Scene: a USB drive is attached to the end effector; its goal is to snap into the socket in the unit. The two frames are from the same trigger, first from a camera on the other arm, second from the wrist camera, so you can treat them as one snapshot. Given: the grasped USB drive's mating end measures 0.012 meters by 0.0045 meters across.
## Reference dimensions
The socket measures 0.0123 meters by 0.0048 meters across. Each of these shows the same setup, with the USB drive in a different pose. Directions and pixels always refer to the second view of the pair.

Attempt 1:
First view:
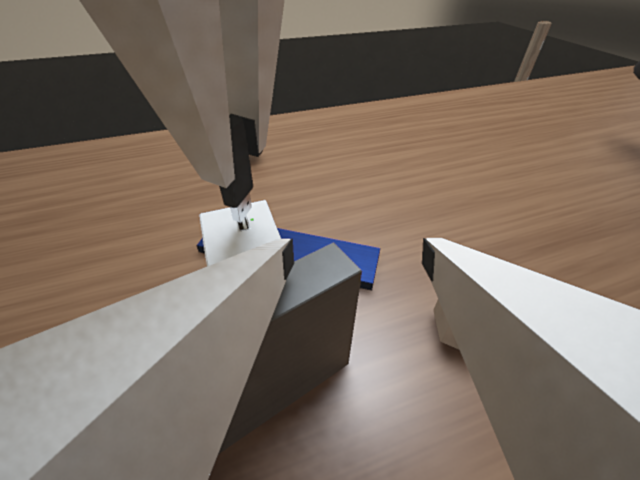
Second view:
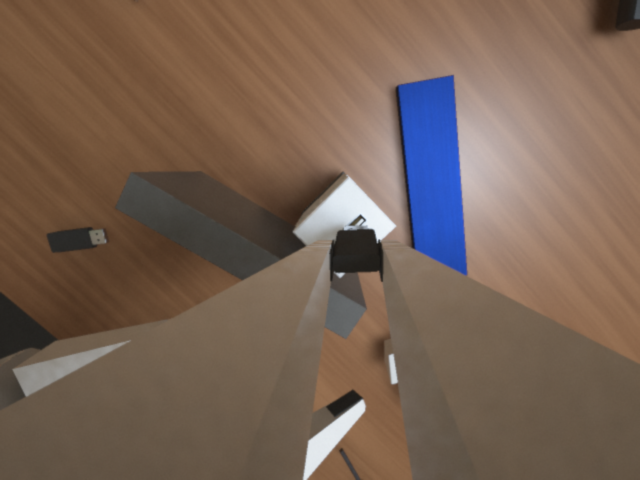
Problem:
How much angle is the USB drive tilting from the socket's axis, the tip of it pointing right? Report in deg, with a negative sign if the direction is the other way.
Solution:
4
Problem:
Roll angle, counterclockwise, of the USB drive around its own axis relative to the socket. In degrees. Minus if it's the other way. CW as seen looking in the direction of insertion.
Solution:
-41
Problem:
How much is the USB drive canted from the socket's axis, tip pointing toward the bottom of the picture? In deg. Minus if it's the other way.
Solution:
-4
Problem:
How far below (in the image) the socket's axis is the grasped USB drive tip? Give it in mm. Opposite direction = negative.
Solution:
1.5

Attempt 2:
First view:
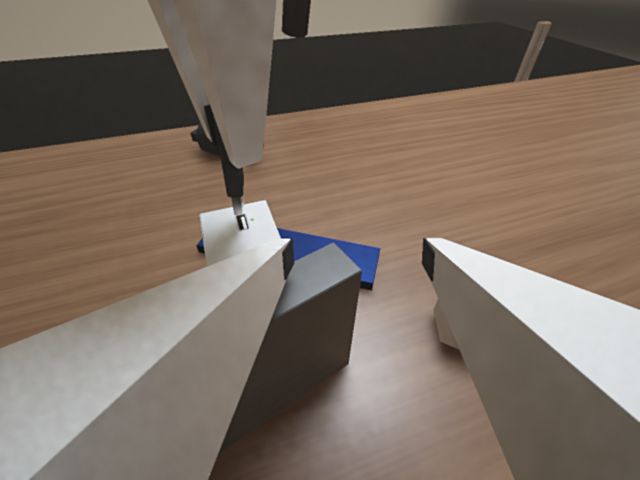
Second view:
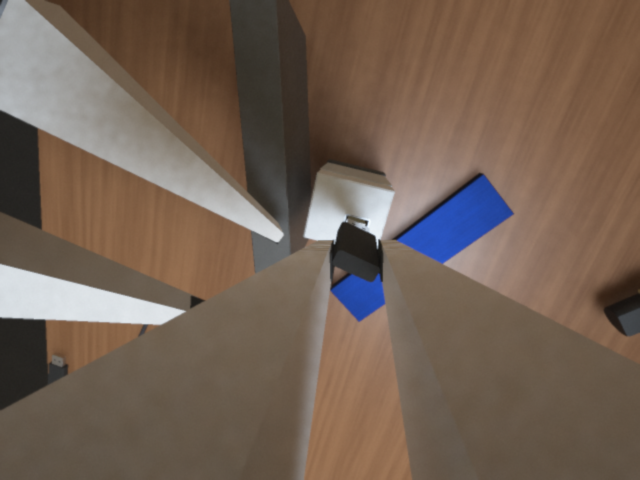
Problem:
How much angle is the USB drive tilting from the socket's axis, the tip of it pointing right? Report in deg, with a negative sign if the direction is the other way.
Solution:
0
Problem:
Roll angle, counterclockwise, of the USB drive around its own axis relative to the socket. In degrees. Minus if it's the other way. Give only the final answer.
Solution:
-12
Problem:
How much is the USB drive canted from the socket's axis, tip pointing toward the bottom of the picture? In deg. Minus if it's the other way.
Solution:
-3
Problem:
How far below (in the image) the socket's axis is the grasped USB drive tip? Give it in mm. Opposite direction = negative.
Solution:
0.0
